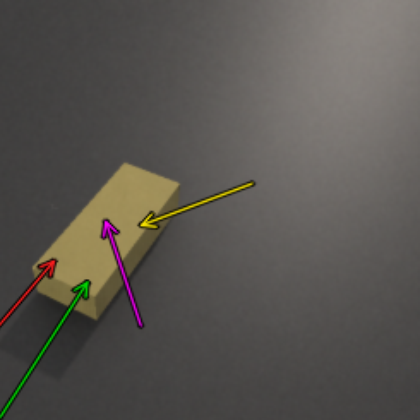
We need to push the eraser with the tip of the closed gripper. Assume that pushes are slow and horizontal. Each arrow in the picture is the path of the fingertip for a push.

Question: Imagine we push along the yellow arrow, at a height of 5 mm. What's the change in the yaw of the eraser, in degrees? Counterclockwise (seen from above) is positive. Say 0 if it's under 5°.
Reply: 24
